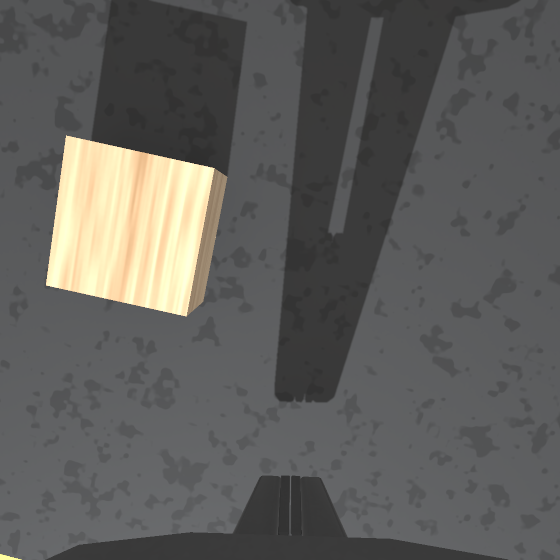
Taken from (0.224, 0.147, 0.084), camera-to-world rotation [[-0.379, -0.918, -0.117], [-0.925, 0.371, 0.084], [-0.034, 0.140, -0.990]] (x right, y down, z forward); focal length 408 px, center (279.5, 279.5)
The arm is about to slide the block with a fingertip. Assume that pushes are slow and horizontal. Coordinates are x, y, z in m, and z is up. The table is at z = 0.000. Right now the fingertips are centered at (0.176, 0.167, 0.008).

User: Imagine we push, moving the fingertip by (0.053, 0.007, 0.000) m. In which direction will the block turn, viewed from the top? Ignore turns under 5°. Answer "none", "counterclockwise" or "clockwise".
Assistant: none
